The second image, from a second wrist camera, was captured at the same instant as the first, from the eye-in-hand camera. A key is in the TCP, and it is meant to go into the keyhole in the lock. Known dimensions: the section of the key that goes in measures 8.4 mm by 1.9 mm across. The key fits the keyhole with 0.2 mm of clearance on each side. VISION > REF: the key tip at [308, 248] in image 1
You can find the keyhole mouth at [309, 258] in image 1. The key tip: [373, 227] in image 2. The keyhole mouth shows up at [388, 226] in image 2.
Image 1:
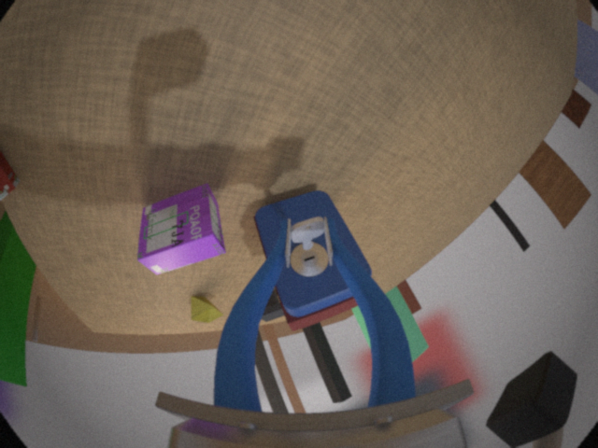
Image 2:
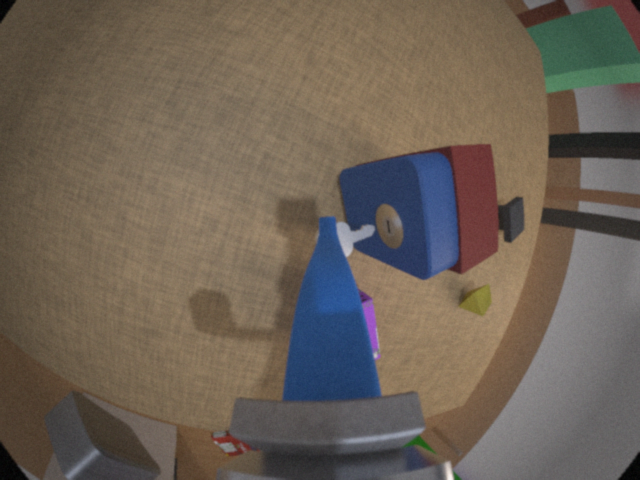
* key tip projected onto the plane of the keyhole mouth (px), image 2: [384, 224]
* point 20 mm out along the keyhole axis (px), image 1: [308, 246]
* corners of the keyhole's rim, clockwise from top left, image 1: [303, 259], [313, 255], [315, 258], [304, 261]
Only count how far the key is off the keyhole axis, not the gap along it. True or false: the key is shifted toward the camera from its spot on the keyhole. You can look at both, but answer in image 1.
False
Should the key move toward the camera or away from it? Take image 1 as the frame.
toward
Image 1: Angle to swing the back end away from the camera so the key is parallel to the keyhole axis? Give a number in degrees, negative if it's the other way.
6
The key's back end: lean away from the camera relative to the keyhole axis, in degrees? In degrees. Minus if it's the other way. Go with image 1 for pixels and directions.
-6
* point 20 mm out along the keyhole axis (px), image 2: [362, 234]
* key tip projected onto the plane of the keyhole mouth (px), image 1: [308, 253]
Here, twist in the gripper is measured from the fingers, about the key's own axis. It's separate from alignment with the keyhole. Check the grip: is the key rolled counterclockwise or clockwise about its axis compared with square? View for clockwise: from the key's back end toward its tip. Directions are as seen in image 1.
counterclockwise
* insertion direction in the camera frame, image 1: [0.05, 0.60, 0.80]
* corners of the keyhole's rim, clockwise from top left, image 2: [386, 219], [388, 220], [390, 233], [388, 232]
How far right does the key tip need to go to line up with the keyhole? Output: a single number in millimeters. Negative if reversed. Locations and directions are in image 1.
0.3
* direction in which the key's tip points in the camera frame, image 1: [0.04, 0.52, 0.86]
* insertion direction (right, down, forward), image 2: [0.92, -0.26, 0.29]
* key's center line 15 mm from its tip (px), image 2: [354, 234]
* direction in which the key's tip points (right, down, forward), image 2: [0.87, -0.30, 0.38]
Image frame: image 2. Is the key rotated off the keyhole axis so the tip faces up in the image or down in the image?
up
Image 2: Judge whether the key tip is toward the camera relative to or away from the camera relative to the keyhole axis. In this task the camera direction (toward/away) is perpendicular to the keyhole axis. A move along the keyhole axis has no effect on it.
away
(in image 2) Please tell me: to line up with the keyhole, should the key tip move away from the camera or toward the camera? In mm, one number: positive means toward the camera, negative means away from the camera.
3.8
